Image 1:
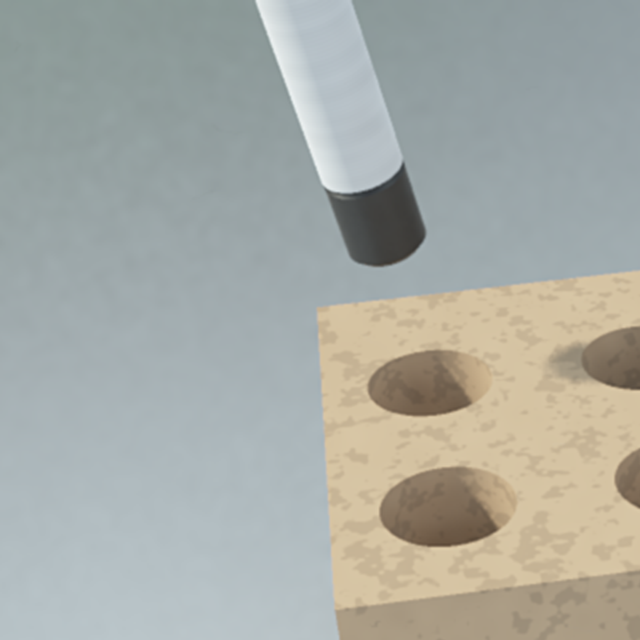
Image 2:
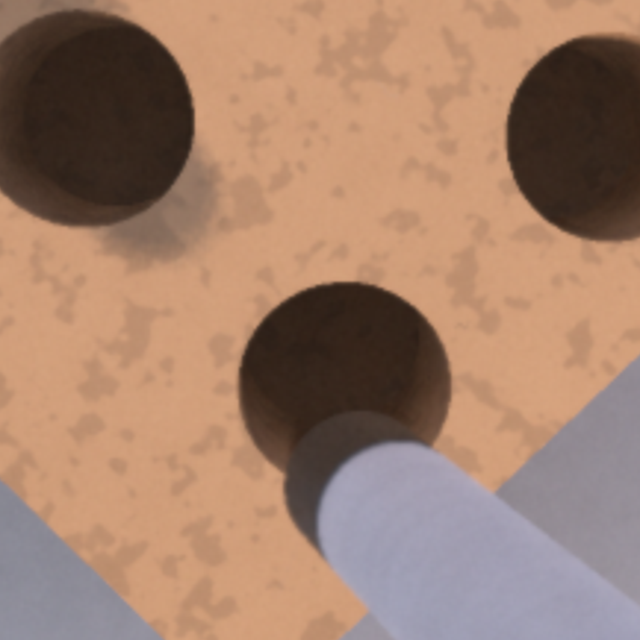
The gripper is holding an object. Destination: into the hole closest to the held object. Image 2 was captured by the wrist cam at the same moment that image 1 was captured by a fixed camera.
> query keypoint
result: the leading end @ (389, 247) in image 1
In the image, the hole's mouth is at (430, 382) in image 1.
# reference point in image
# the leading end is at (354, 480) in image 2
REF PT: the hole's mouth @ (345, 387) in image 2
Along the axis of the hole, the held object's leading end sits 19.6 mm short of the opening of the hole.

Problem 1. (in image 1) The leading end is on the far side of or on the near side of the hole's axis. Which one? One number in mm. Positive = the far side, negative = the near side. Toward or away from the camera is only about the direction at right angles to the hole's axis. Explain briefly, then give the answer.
Leading end at (389, 247), hole at (430, 382)
Gap along the axis ≈ 19.6 mm
Pushed straight in, it lands at (404, 373)
Its miss has a component of 11.9 px to the far side
Scale that way ≈ 3.8 px/mm
Offset = 11.9 / 3.8 = 3.1 mm
=> 3.1
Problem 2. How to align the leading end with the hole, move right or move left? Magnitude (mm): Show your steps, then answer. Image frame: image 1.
Leading end at (389, 247), hole at (430, 382)
Gap along the axis ≈ 19.6 mm
Pushed straight in, it lands at (404, 373)
Its miss has a component of 24.2 px left
Scale that way ≈ 7.32 px/mm
Offset = 24.2 / 7.32 = 3.3 mm
=> right, 3.3 mm
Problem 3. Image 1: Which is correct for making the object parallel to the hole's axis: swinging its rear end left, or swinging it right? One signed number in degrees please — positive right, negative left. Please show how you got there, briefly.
Leading end at (389, 247)
30 mm back along its center line: (320, 48)
If it were straight, that would be at (362, 30)
The difference has a component of 43.7 px left
At about 8.21 px/mm, that's 43.7 / 8.21 = 5.3 mm
Its rear end leans asin(5.3 / 30) = 10° that way, so its leading end points right
=> 10
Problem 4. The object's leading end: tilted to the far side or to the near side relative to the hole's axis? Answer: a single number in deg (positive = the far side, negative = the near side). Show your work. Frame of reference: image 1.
If it were straight, the object would be seen about 63° from end-on
It's seen about 58° from end-on
Its rear end leans 63 - 58 = 5° to the near side, so its leading end points to the far side
=> 5
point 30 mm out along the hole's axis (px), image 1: (407, 183)
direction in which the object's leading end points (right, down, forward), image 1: [0.20, 0.73, 0.65]
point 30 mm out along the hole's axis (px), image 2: (360, 438)
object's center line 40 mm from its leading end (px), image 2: (515, 631)
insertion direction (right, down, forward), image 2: [-0.16, -0.09, 0.98]
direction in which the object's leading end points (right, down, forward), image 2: [-0.35, -0.15, 0.93]
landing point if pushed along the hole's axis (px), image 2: (344, 442)
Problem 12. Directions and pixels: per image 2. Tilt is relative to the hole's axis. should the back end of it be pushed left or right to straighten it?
left
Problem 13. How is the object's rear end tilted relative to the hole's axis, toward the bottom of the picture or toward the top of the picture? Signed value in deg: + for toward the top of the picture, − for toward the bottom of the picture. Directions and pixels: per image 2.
-4
